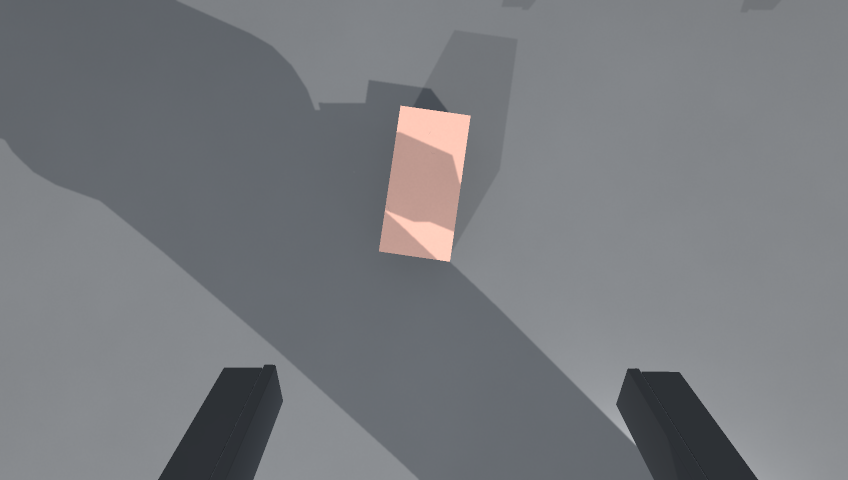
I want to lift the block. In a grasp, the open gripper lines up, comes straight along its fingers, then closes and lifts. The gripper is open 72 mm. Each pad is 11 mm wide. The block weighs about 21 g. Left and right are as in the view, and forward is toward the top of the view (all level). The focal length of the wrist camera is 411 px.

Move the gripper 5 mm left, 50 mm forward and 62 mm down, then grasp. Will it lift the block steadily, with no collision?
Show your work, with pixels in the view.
Open fingertips: (327, 192) and (523, 194)
Their height above the table: 7 mm
Way in: clear.
The fingers overlap it by 18 mm from their tips.
Width at the pads: 25 mm
Once gripped, the pads press on it head-on.
Weight: about 21 g
Center of mass: (424, 187)
The pads can hold that.
Answer: Yes
